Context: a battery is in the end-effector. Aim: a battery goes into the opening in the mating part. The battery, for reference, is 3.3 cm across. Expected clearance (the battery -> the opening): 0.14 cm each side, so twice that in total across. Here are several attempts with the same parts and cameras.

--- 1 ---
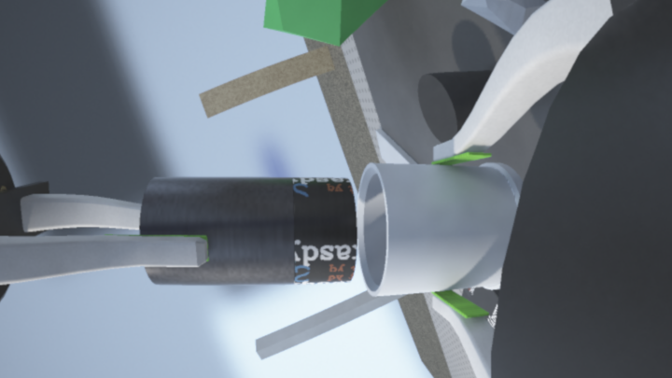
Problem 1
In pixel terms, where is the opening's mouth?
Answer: (369, 229)
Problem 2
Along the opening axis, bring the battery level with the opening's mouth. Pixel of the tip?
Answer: (369, 229)
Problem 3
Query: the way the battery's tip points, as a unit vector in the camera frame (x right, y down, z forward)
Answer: [0.96, 0.00, 0.29]

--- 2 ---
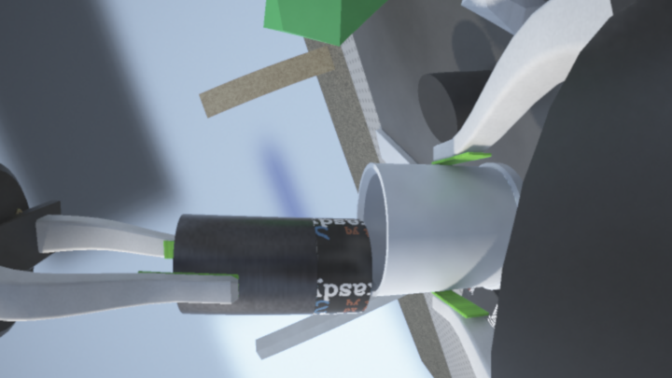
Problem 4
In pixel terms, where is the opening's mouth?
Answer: (369, 229)
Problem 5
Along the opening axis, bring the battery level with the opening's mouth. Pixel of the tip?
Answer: (362, 265)
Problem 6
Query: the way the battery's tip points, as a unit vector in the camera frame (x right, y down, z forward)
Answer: [0.94, 0.03, 0.34]

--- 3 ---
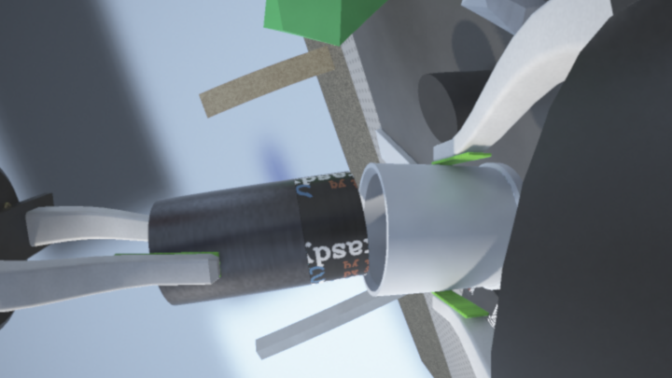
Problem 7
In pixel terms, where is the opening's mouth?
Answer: (369, 229)
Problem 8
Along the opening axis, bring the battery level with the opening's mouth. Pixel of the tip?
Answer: (370, 222)
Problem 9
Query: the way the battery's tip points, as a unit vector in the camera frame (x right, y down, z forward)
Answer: [0.95, -0.15, 0.27]

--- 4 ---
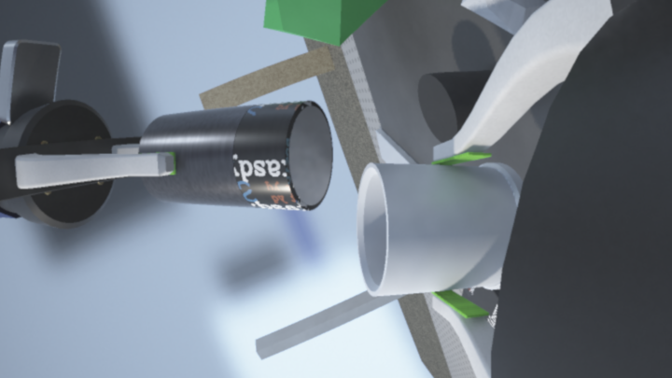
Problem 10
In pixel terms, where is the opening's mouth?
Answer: (369, 229)
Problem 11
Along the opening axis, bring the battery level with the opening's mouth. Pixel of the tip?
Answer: (373, 156)
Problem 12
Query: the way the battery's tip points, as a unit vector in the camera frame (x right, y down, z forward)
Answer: [0.97, 0.03, -0.23]

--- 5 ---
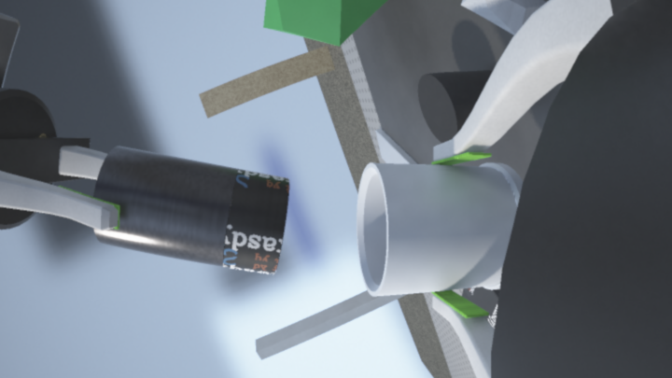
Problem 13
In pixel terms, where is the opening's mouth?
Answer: (369, 229)
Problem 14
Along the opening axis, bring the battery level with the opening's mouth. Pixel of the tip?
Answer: (361, 225)
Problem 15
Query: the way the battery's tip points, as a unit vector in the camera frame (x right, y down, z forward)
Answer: [0.92, 0.17, 0.36]
